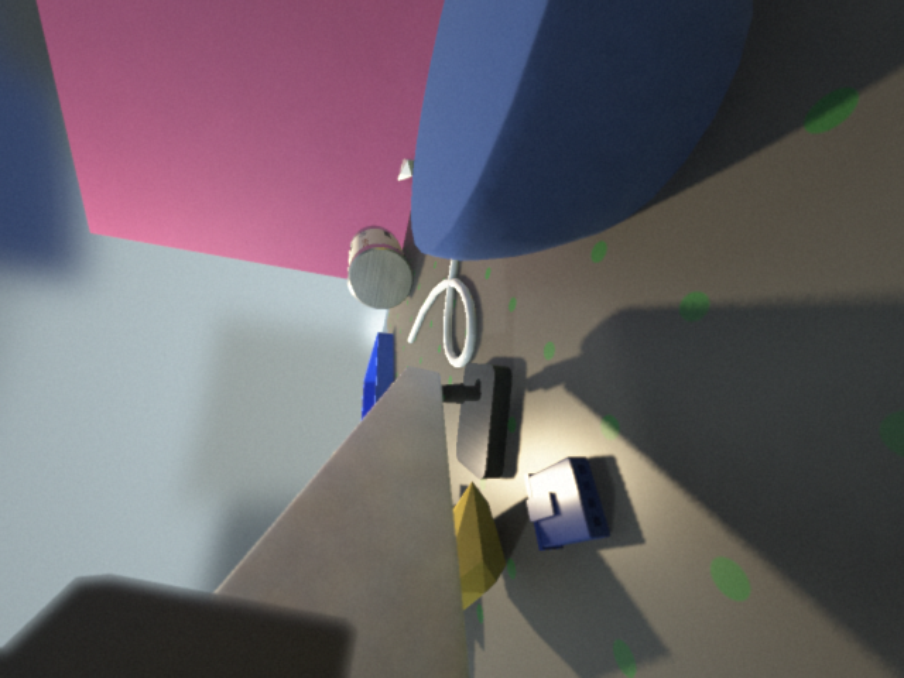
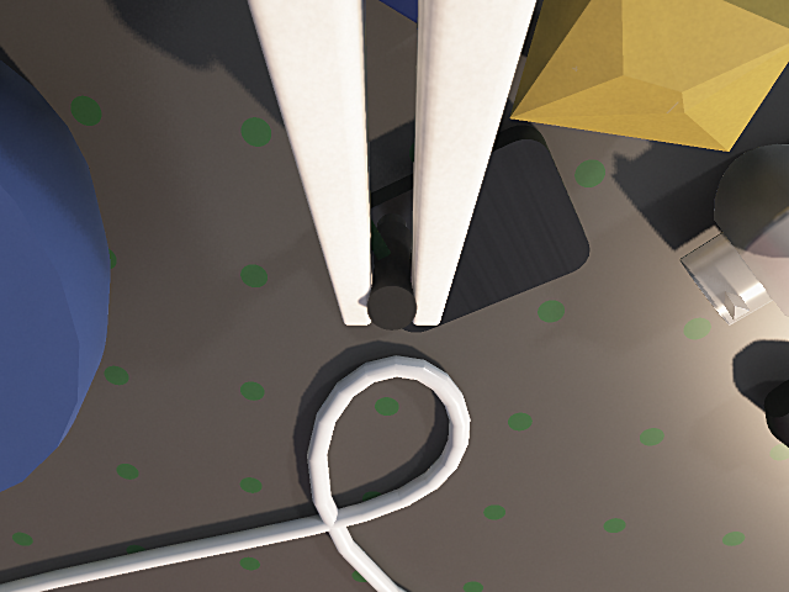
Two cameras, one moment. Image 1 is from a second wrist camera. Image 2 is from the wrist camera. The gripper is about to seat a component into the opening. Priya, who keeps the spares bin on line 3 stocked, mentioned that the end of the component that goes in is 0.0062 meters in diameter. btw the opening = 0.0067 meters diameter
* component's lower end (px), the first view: (478, 393)
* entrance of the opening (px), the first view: (477, 386)
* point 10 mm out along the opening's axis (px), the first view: (456, 384)
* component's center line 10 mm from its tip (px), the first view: (455, 393)
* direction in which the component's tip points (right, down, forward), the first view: [0.91, 0.05, 0.40]
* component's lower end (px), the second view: (391, 226)
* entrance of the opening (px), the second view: (408, 263)
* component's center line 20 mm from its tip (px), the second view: (391, 268)
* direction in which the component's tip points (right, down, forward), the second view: [0.00, -0.46, 0.89]
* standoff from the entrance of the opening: 0.0048 m
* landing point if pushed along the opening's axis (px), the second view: (392, 216)
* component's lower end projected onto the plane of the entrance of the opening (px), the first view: (488, 394)
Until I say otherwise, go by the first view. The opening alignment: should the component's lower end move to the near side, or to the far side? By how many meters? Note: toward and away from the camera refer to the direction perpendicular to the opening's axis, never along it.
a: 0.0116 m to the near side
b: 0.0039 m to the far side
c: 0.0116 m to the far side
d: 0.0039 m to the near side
c
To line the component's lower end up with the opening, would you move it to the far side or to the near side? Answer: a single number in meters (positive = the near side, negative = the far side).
-0.0116
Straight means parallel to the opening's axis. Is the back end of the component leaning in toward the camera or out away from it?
toward
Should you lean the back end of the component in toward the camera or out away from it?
away
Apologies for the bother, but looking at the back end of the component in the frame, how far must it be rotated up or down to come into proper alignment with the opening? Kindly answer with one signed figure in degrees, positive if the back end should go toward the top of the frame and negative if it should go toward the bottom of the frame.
+4.5°
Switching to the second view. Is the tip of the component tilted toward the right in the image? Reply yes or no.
no
